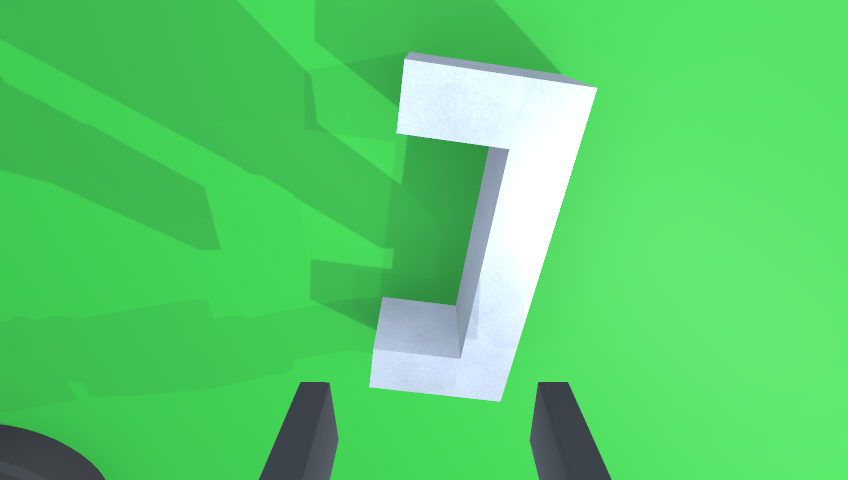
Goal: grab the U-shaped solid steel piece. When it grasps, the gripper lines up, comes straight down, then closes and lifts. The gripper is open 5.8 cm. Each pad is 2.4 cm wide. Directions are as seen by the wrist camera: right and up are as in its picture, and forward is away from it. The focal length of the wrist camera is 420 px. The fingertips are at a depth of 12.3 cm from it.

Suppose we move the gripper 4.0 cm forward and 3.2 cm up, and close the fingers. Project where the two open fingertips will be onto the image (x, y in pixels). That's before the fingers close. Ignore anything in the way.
[355, 288] and [505, 287]

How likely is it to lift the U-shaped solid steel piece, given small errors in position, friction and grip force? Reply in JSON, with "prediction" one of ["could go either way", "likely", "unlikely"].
{"prediction": "unlikely"}

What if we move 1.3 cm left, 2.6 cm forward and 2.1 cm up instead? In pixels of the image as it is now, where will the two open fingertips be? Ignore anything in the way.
[312, 323] and [476, 322]

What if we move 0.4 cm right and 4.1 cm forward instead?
[366, 369] and [515, 368]

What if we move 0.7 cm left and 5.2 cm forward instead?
[343, 361] and [483, 360]

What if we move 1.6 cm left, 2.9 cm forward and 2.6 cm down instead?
[308, 452] and [469, 452]
